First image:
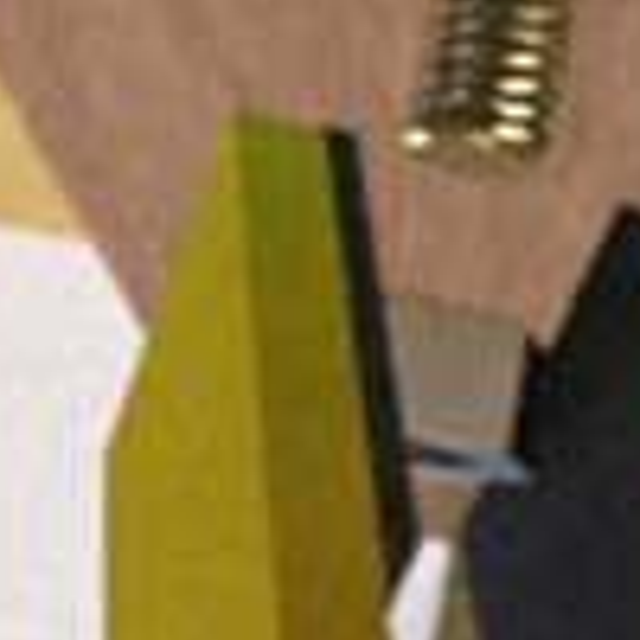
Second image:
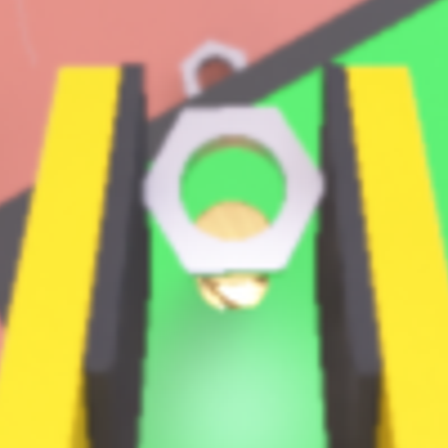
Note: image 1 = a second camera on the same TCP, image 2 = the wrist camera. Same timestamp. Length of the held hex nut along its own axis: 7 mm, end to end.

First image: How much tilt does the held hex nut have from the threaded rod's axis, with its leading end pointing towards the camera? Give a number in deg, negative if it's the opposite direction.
0
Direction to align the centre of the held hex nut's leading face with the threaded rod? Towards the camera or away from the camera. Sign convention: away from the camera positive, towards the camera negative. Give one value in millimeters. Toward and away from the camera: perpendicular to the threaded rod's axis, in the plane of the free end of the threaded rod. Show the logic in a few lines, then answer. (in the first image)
Leading end at (423, 325), threaded rod at (473, 160)
Gap along the axis ≈ 8.6 mm
Pushed straight on, it lands at (453, 169)
Its miss has a component of 12.9 px away from the camera
Scale that way ≈ 4.97 px/mm
Offset = 12.9 / 4.97 = 2.6 mm
Answer: -2.6
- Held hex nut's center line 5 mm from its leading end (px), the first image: (406, 417)
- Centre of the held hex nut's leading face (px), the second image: (233, 199)
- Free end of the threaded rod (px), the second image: (232, 244)
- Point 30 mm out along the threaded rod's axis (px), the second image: (230, 193)
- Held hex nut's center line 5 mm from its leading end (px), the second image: (233, 190)
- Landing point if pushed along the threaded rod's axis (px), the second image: (234, 213)
